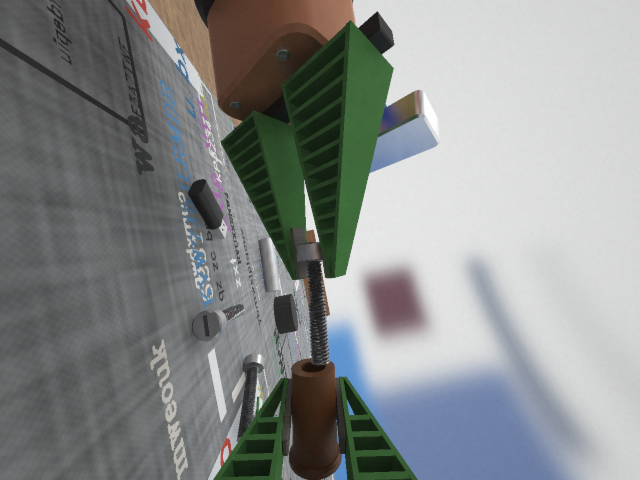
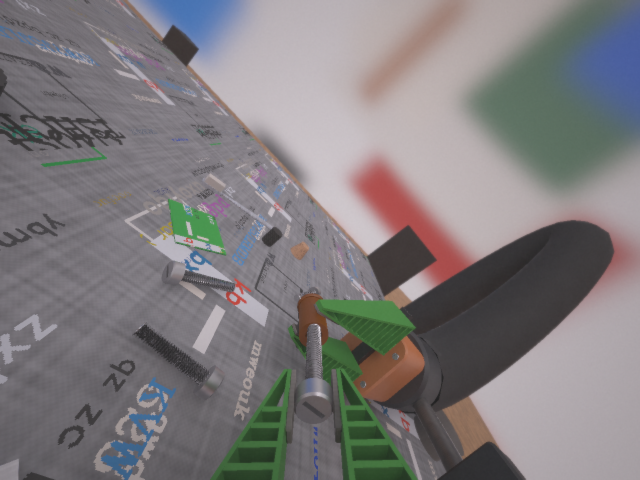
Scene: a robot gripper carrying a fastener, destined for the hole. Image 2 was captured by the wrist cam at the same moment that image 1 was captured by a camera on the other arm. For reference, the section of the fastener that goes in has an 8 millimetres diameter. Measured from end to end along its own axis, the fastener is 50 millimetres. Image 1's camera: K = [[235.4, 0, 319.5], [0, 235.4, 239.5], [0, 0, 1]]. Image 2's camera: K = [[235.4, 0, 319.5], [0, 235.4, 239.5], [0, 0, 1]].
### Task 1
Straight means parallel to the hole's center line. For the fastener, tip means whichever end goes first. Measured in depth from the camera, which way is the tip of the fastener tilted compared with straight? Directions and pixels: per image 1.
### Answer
Toward the camera
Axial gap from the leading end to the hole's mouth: 0.3 mm
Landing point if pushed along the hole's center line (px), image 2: [314, 328]
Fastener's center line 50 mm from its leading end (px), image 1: [313, 244]
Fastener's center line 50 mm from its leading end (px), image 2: [313, 409]
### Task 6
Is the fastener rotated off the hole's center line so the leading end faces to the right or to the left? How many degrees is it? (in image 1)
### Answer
Right, 2 degrees
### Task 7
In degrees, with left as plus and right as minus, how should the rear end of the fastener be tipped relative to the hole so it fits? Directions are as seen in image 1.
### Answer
-2°
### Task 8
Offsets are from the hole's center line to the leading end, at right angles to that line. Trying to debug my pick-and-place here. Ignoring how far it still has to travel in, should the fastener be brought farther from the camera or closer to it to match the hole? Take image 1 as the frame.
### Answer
Closer
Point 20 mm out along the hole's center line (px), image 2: [315, 360]
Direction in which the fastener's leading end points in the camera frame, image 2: [-0.02, -0.24, 0.97]
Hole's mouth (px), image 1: [313, 366]
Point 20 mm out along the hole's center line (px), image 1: [311, 316]
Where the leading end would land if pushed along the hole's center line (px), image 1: [320, 363]
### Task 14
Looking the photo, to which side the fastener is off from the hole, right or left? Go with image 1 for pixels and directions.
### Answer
Right
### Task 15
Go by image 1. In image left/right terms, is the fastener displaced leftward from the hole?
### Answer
No
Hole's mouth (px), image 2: [313, 335]
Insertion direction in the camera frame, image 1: [0.03, 0.99, -0.10]
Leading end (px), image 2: [314, 329]
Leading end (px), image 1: [320, 362]
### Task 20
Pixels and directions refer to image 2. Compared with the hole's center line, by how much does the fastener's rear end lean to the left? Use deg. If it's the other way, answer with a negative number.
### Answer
3
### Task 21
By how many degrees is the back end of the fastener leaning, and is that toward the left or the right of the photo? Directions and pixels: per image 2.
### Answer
3°, toward the left.
